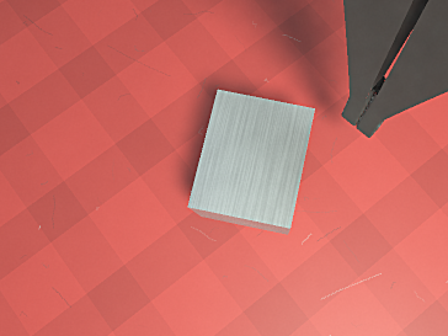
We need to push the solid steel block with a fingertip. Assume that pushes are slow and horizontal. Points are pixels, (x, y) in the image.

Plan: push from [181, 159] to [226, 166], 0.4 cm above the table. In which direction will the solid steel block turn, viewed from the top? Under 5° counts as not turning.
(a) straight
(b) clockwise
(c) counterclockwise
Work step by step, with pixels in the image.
In the image, it goes mostly right.
The center of mass is at [254, 165]. Projected to the push's height, it's at [255, 171].
The push's line passes through the center of mass.
Pushing right, through the center of mass, slides it with almost no turn.
Answer: a
